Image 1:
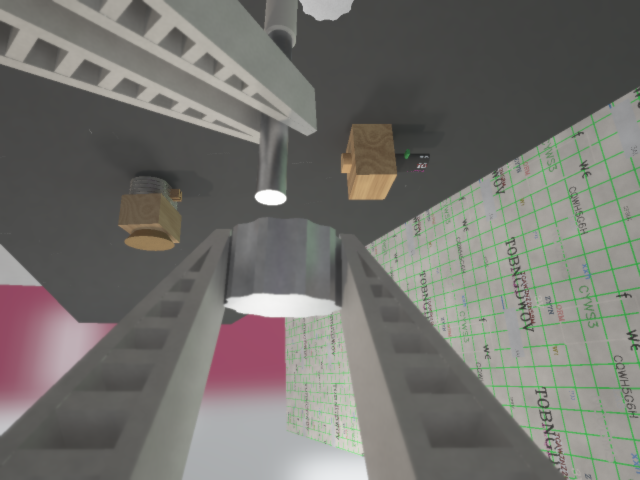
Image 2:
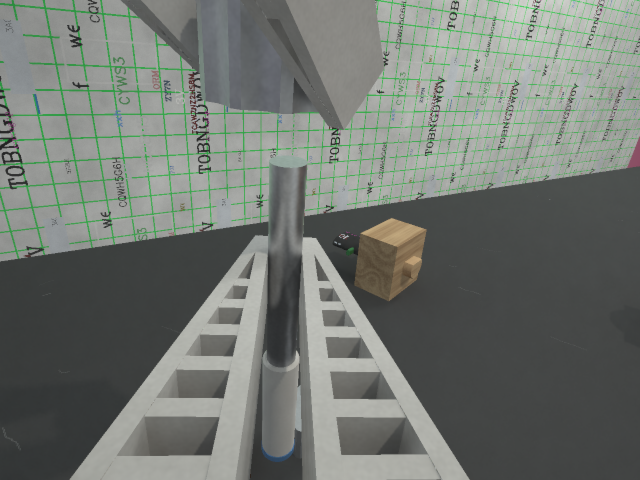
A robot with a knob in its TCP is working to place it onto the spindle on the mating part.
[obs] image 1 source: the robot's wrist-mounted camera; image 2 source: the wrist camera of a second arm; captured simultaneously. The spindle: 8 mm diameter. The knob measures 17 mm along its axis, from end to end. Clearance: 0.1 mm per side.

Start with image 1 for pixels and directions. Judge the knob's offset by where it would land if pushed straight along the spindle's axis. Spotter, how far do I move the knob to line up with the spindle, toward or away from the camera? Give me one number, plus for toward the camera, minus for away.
-0.9 mm

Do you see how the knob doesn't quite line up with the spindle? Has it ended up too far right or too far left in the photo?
It's ended up too far right.

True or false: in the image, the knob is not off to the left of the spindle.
True

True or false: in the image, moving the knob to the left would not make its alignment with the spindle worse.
True
